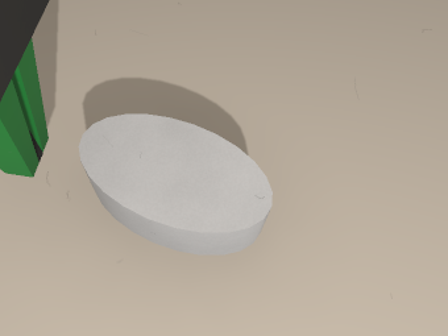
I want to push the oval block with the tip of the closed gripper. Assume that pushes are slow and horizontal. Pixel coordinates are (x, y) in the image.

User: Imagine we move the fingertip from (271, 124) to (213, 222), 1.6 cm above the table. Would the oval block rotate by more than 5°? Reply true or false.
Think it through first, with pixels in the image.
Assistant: In the image, it goes mostly down.
The center of mass is at (173, 184).
The push's line passes right of the center of mass.
Pushing down, right of the center of mass, turns it clockwise.
Answer: true
